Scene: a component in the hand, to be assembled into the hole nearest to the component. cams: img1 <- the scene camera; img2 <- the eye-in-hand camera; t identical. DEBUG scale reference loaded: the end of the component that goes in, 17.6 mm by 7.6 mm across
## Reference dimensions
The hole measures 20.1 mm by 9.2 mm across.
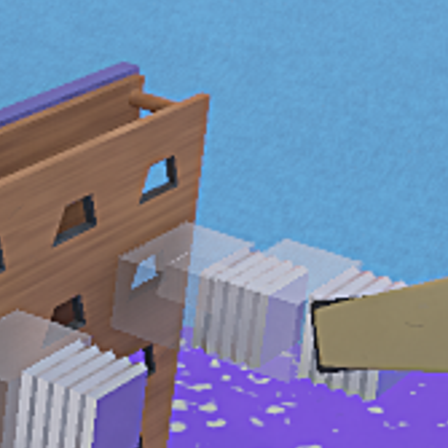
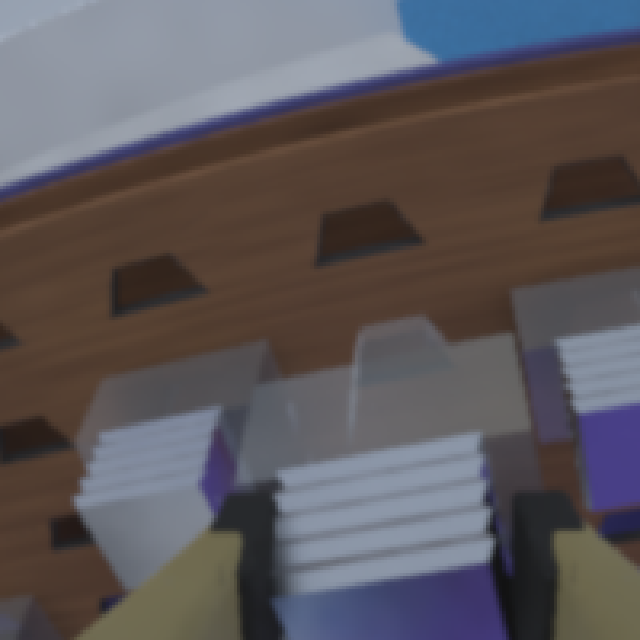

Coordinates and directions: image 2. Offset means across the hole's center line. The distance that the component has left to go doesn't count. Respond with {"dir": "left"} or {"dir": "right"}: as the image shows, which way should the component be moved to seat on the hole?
{"dir": "left"}

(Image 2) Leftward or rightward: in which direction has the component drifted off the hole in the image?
Rightward

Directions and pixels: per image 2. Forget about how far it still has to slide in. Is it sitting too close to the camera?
No
